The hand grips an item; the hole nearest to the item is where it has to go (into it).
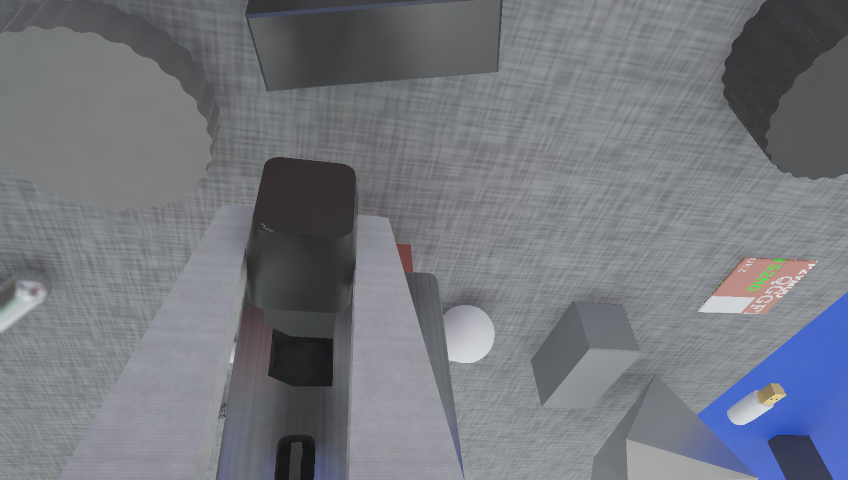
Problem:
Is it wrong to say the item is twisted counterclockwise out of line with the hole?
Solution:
Yes

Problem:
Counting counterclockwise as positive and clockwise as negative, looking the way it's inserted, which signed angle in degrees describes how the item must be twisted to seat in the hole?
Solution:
2°

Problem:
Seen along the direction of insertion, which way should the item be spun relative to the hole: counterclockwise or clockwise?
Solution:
It should be spun counterclockwise.

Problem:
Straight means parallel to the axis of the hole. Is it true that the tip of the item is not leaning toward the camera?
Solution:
No

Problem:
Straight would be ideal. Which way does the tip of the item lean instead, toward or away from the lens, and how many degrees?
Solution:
Toward the lens, 2°

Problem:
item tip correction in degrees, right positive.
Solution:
2

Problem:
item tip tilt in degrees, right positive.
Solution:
-2
